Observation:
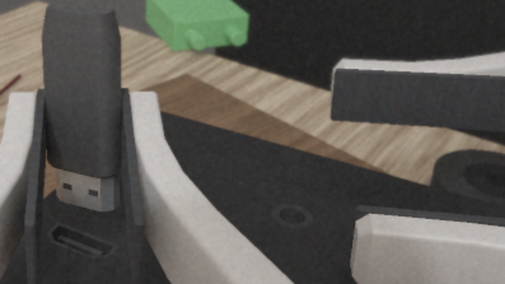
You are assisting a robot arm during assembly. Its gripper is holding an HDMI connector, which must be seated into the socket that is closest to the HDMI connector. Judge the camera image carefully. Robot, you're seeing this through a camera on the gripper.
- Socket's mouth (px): [79, 242]
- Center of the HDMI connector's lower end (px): [85, 202]
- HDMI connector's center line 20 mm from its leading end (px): [83, 117]
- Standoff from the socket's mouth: 11.2 mm
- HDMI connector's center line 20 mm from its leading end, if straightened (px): [84, 121]
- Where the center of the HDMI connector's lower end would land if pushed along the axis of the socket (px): [86, 244]
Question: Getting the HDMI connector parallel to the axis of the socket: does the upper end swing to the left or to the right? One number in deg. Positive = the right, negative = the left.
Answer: 1
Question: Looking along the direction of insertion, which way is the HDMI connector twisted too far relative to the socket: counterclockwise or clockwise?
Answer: counterclockwise
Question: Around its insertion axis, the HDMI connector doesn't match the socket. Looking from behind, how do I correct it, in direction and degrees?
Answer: Clockwise by 4°
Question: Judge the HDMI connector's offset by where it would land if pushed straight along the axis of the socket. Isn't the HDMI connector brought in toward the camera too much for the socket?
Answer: Yes
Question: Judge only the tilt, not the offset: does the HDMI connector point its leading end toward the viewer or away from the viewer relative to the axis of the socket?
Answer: Toward
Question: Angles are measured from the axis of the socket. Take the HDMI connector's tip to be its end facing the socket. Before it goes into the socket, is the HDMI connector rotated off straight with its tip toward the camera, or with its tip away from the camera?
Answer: It's rotated with its tip toward the camera.
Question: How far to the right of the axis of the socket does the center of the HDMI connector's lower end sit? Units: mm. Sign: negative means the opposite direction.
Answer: 1.4
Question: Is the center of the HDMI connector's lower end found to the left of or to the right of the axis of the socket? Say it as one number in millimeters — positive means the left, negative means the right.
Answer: -1.4
